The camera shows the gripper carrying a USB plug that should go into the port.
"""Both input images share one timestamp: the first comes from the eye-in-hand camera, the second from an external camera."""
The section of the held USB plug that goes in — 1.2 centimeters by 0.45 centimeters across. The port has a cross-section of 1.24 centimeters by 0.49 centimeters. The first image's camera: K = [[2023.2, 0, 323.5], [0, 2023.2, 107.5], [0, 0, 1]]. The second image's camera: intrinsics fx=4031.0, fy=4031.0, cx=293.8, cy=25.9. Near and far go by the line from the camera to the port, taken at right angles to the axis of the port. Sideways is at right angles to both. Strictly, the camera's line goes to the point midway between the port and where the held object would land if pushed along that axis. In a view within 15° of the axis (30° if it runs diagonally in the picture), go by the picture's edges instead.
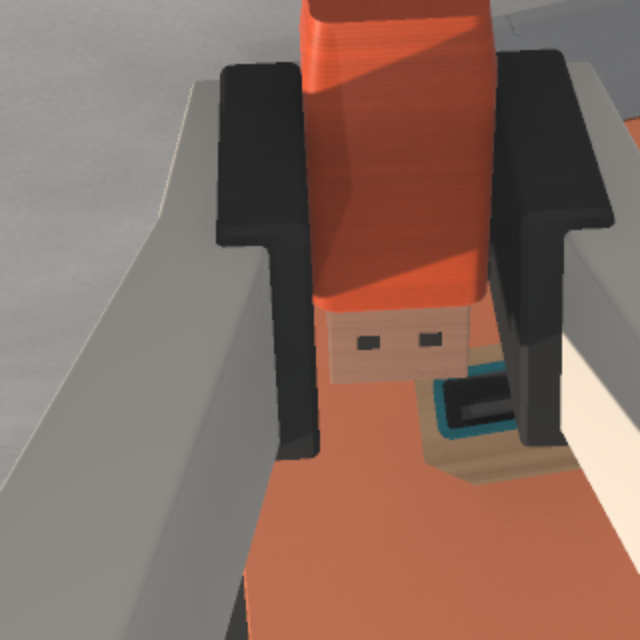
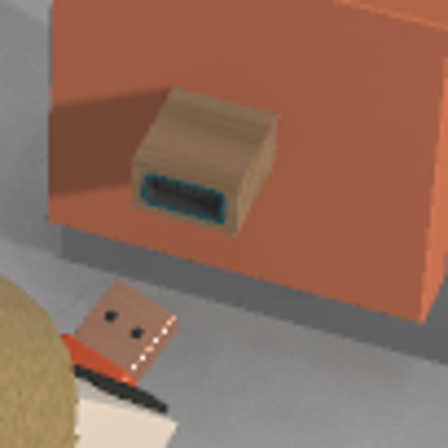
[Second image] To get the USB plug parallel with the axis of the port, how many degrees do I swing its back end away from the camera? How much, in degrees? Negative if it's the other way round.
-31
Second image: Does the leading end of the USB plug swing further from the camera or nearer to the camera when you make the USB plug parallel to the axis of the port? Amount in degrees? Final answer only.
Further, 31 deg
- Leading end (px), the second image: [148, 302]
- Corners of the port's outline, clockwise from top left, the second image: [148, 176], [221, 196], [220, 219], [147, 199]
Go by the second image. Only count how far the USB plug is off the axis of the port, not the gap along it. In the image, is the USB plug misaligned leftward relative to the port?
No
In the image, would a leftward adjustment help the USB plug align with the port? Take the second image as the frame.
Yes
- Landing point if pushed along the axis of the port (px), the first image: [472, 406]
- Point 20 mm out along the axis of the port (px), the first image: [450, 360]
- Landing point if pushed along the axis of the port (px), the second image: [204, 200]
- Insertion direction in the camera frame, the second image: [0.32, -0.59, 0.74]
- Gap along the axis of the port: 25.4 mm
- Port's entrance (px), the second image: [184, 198]
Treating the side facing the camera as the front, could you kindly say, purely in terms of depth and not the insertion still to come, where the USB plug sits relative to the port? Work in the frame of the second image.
In front of it
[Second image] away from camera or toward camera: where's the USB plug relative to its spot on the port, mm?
toward camera, 1.6 mm
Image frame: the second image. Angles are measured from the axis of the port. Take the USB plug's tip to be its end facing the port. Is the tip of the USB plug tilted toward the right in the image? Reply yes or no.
yes
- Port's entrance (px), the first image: [505, 395]
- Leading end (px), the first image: [397, 362]
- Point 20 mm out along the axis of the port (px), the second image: [140, 277]
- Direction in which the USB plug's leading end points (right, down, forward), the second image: [0.59, -0.76, 0.28]
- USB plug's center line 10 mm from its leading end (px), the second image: [110, 352]
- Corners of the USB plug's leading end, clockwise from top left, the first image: [328, 345], [463, 338], [468, 379], [330, 386]
